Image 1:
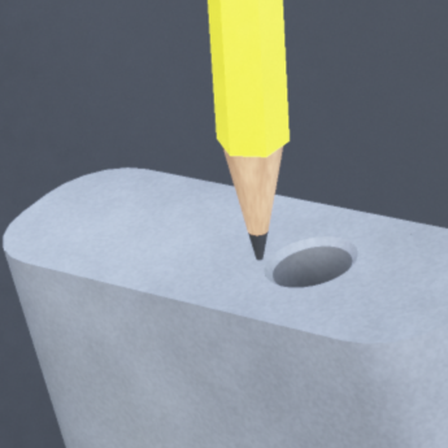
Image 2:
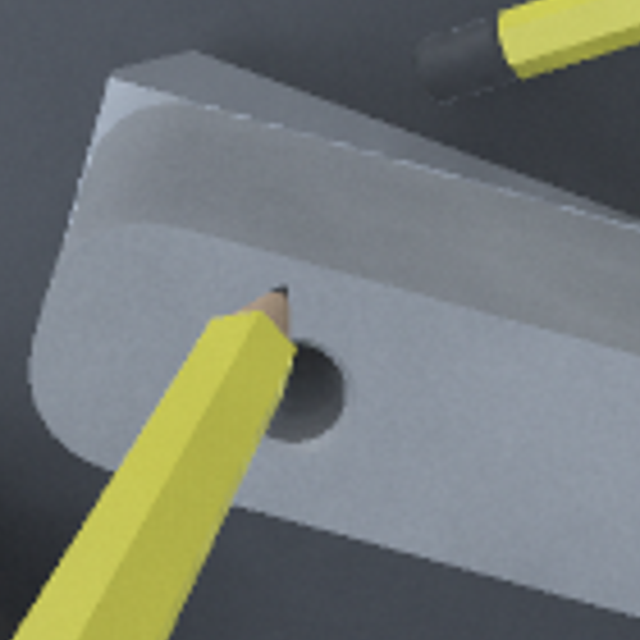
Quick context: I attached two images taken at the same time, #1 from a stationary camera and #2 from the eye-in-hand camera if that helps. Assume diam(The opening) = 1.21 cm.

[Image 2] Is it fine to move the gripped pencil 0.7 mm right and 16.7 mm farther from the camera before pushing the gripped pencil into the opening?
No. Tilt the gripped pencil's rear end 11° right, pivoting on its leading end. Then make that move, and guide it straight in.
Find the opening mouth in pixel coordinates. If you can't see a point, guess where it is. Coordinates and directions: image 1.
(310, 261)
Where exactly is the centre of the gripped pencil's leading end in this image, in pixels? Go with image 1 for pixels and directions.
(259, 258)
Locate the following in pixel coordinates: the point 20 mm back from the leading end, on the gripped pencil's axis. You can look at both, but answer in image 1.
(252, 138)
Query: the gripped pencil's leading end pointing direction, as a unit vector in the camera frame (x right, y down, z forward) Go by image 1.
[0.10, 0.84, 0.53]
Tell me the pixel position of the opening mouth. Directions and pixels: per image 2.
(293, 396)
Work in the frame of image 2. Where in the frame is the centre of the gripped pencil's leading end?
(283, 289)
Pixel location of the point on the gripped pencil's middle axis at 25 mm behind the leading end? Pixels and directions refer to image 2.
(236, 376)
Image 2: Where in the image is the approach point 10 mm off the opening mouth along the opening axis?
(294, 432)
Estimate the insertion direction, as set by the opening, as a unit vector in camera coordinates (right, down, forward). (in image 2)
[0.03, -0.18, 0.98]
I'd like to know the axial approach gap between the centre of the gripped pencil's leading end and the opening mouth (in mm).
11.2
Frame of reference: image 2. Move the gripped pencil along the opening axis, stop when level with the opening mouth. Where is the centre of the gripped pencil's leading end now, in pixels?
(282, 256)
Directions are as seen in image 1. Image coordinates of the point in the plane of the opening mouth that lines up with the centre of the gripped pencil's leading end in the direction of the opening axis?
(276, 324)
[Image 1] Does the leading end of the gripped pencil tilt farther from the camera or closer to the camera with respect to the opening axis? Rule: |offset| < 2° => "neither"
Farther
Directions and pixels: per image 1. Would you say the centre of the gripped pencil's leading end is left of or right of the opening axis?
Left
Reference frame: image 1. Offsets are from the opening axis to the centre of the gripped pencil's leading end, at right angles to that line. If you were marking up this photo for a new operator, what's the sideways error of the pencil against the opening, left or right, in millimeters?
Left, 7.1 mm
